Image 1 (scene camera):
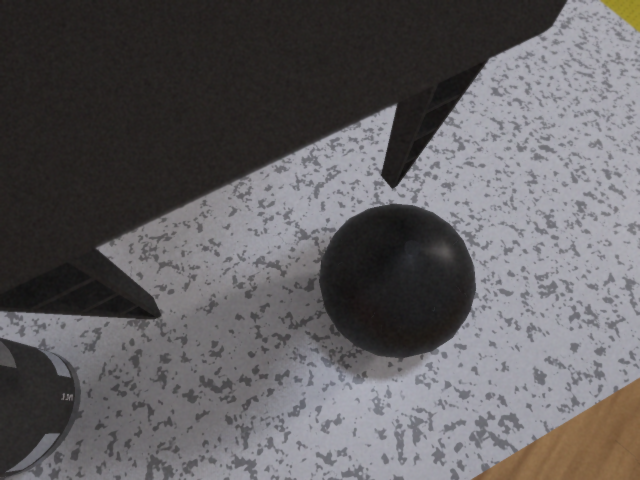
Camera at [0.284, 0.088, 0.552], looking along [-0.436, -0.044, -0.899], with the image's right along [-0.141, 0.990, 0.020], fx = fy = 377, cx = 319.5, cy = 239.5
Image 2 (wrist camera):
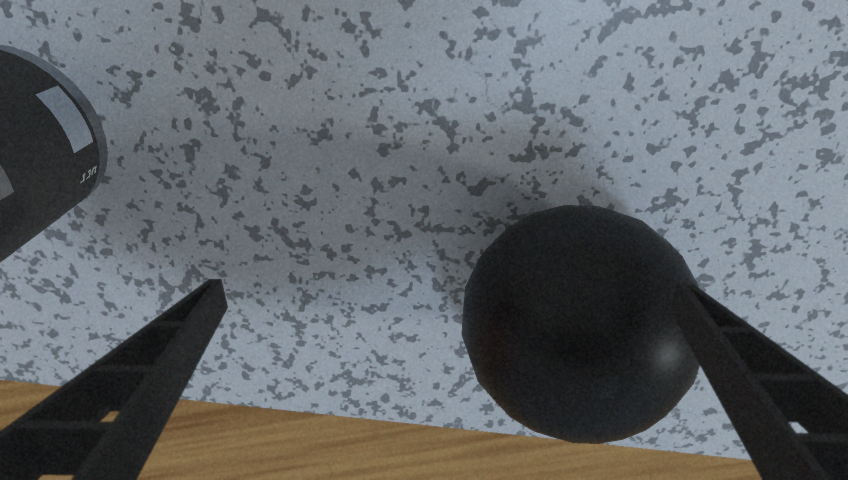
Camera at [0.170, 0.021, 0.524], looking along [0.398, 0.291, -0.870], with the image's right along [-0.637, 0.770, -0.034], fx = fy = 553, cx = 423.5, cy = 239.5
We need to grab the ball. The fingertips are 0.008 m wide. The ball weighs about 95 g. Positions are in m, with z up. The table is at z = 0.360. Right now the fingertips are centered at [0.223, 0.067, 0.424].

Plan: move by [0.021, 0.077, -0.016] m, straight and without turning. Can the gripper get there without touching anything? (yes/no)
yes
